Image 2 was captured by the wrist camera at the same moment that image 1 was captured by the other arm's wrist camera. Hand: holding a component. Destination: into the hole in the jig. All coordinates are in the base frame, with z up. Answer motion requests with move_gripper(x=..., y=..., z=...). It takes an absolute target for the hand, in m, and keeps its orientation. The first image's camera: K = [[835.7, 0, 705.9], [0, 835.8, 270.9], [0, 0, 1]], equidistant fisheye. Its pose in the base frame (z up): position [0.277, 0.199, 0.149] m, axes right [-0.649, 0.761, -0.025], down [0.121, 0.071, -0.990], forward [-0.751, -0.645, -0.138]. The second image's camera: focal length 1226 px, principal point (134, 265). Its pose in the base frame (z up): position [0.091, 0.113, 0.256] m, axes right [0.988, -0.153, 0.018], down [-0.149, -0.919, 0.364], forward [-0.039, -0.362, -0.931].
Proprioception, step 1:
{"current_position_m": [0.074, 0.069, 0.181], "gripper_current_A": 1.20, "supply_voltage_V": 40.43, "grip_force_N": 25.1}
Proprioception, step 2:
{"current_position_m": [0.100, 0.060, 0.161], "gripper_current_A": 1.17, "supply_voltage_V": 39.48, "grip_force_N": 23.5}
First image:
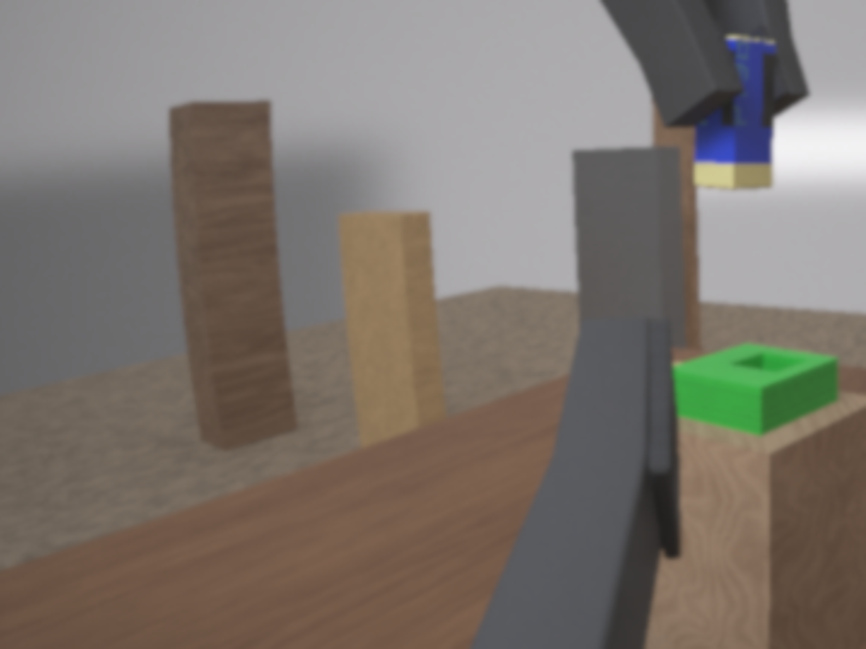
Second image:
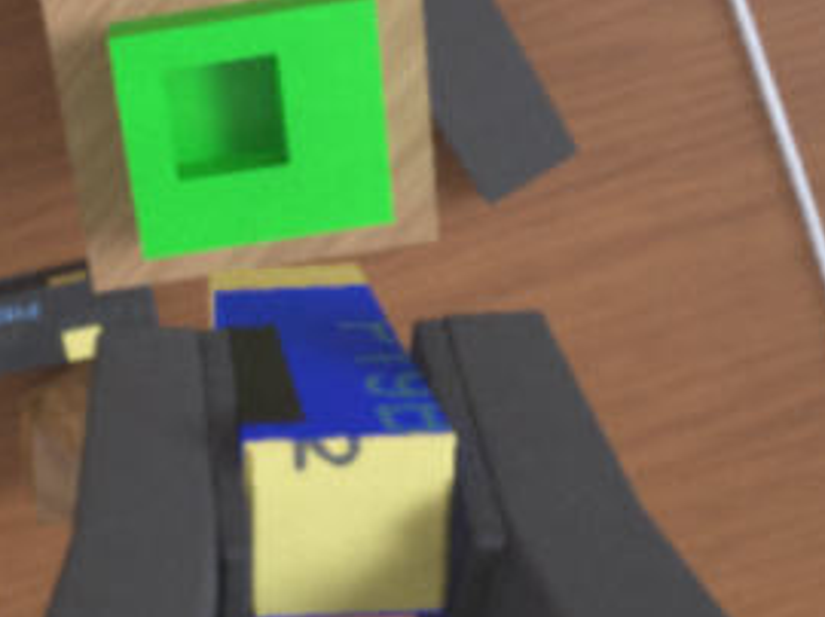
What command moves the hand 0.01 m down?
move_gripper(x=0.100, y=0.060, z=0.151)
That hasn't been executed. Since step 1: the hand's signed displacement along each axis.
[0.026, -0.009, -0.020]
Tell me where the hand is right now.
[0.100, 0.060, 0.161]
